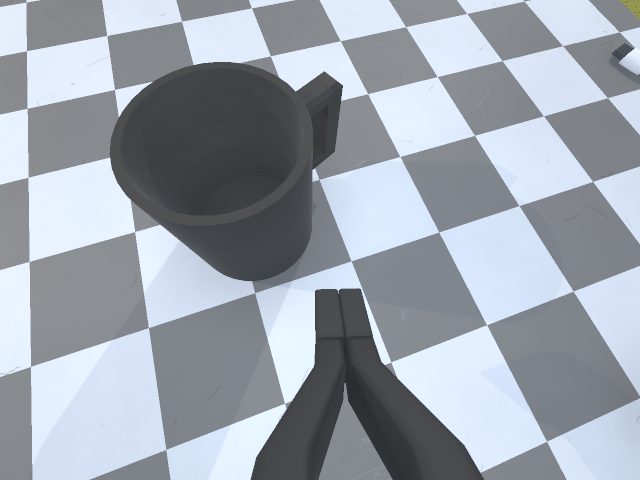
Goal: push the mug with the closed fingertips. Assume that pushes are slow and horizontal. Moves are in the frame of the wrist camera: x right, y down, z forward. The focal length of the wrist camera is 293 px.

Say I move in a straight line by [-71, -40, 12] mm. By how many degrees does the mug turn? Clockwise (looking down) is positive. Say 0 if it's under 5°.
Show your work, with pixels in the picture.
The push goes from [337, 312] to [161, 207].
In the picture, it goes mostly left.
The center of mass is at [251, 189]. Projected to the push's height, it's at [241, 162].
The push's line passes below the center of mass.
Pushing left, below the center of mass, turns it clockwise.
Answer: 43
